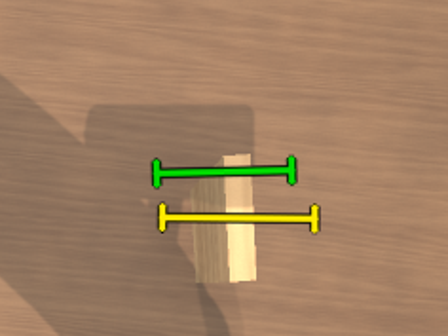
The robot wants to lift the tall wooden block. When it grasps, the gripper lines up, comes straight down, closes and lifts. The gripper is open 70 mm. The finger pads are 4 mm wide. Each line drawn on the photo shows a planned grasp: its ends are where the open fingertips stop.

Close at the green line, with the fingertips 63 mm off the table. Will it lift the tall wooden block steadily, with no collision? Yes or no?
Yes
